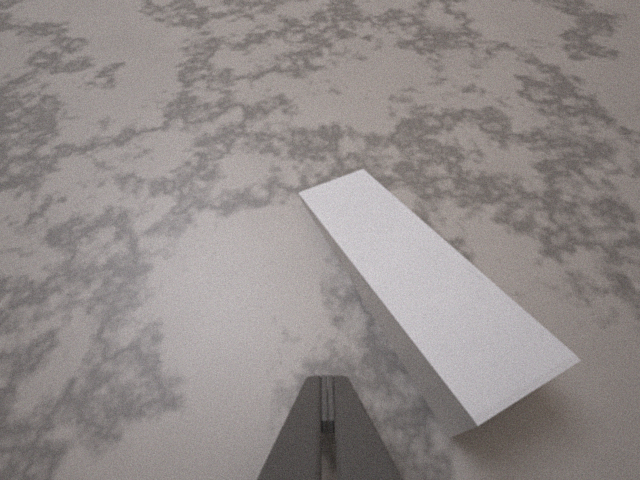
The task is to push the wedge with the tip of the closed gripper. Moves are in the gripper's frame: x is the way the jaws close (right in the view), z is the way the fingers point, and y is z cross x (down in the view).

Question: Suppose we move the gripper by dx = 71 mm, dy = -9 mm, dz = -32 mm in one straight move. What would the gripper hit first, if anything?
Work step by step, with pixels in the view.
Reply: Path of the gripper's tip: [327, 380] to [619, 419]
Height above the table: 6 mm to 34 mm
After 29 mm, a finger hits the wedge at [441, 390].
Answer: The wedge
